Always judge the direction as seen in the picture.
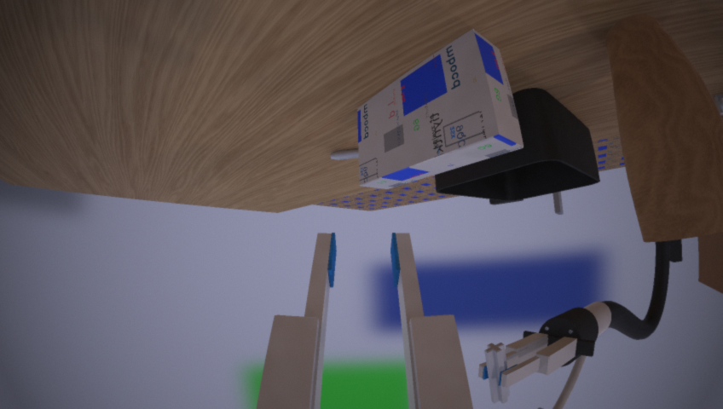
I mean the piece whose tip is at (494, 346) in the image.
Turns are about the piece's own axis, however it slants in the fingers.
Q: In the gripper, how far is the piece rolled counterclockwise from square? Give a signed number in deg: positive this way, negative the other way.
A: -18
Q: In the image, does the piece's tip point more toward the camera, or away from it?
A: toward
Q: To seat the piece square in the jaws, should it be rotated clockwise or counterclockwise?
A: counterclockwise
